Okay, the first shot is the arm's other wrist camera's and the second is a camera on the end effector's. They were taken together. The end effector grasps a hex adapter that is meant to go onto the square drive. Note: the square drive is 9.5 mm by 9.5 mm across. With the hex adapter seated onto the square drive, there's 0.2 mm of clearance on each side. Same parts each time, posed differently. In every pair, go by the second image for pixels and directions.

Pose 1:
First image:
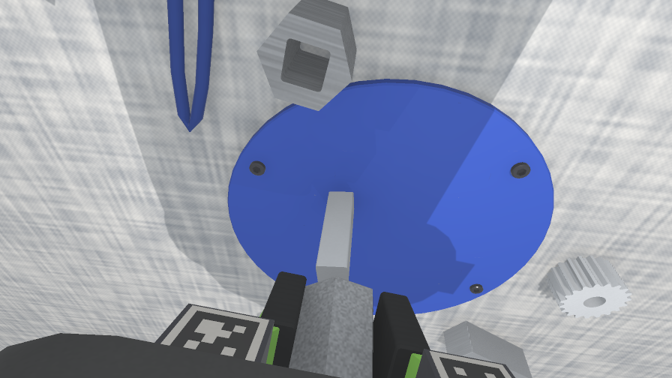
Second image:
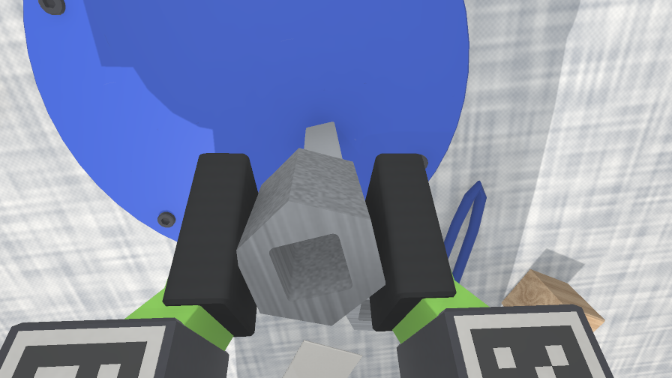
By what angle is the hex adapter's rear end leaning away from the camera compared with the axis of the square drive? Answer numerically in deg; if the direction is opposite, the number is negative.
-2
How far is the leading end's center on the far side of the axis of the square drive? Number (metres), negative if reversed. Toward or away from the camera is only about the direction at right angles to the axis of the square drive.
0.0002
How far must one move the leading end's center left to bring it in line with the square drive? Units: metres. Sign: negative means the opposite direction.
-0.0028
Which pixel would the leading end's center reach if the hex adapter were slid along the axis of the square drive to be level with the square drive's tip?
(314, 183)
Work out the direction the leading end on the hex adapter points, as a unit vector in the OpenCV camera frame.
[-0.05, -0.40, 0.92]

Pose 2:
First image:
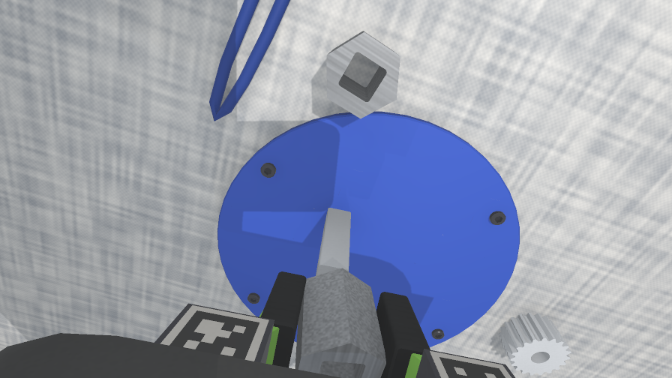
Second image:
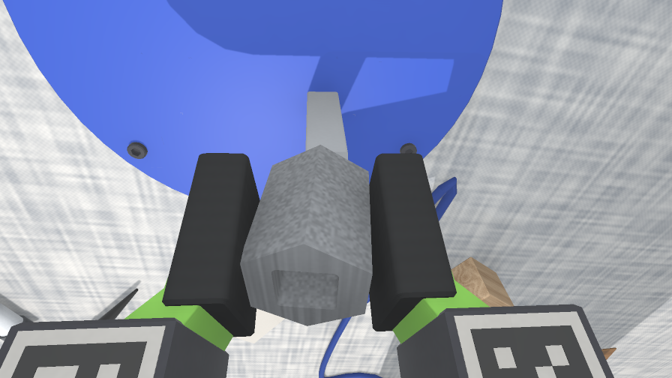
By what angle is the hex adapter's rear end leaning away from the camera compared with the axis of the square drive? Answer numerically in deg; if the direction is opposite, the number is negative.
2
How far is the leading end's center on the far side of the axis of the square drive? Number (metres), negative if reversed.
-0.0002
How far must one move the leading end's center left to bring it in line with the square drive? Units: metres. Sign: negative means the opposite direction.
-0.0016
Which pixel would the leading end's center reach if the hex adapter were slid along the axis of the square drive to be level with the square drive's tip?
(319, 169)
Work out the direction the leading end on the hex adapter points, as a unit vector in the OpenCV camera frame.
[0.05, -0.65, 0.76]

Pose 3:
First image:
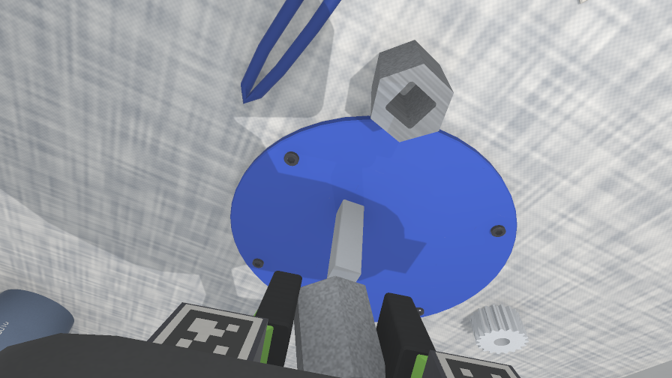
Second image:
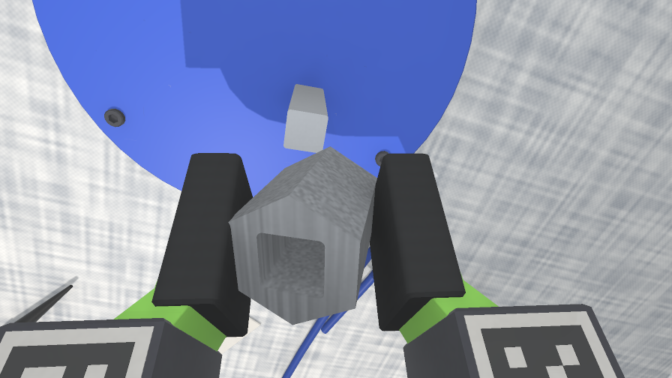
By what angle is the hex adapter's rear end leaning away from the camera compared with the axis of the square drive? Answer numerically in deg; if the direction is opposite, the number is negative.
-4
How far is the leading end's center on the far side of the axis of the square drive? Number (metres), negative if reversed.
0.0097
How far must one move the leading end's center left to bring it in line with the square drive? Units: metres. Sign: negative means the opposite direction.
0.0048
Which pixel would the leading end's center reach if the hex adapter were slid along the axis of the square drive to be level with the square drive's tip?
(326, 169)
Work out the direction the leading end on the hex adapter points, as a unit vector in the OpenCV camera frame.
[0.21, -0.38, 0.90]

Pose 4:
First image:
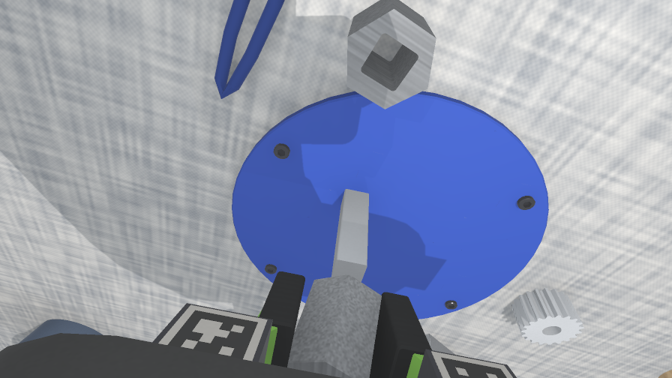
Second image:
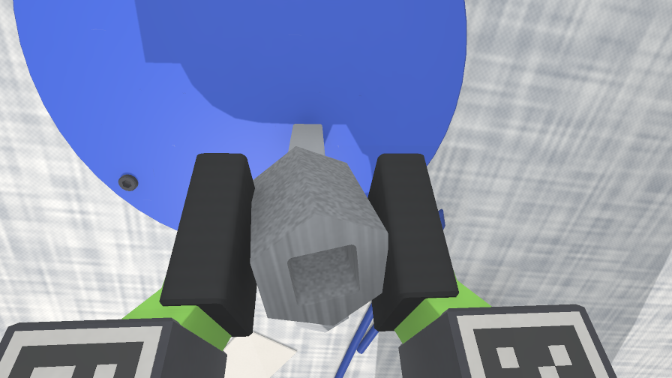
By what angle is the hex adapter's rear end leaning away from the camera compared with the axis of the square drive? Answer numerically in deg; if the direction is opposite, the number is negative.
1
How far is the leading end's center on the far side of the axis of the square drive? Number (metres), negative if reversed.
-0.0018
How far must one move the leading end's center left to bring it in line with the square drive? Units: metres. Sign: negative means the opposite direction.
-0.0003
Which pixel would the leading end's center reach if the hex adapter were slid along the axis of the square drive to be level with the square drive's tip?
(305, 177)
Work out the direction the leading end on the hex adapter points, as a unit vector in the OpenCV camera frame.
[-0.21, -0.48, 0.85]

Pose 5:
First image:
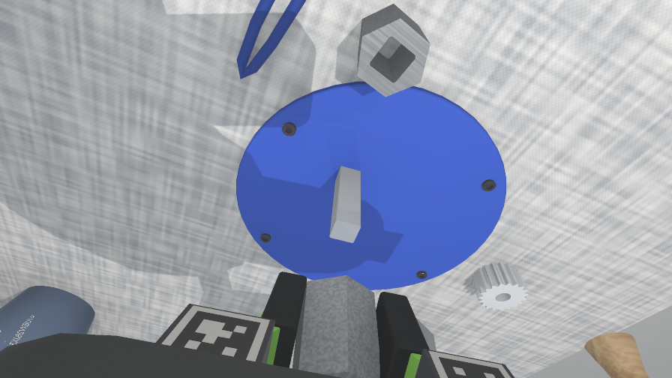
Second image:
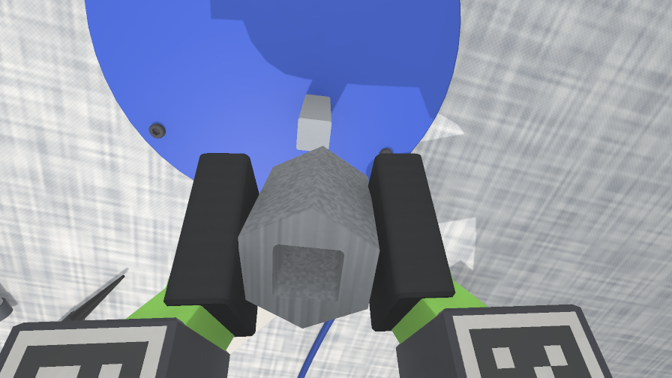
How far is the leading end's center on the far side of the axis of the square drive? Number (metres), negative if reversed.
0.0033
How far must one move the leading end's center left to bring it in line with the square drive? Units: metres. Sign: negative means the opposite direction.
0.0023
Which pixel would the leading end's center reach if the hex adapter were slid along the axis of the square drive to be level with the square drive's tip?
(320, 147)
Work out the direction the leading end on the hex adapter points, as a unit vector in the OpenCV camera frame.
[0.02, -0.45, 0.89]

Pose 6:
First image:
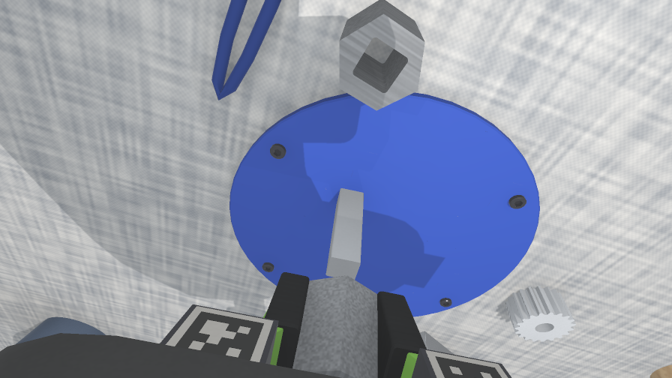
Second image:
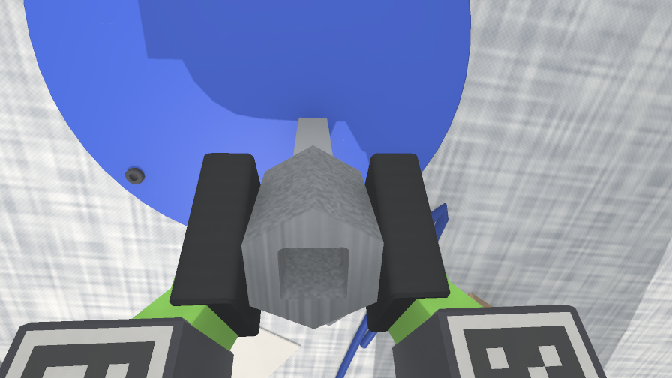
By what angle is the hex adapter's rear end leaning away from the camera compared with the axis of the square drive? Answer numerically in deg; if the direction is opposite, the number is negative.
0
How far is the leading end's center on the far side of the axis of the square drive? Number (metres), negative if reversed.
0.0000
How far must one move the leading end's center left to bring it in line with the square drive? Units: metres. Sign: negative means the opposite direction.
0.0000
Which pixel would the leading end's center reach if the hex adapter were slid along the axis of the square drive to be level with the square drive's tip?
(313, 174)
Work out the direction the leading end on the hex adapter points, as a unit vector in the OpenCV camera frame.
[-0.07, -0.46, 0.89]
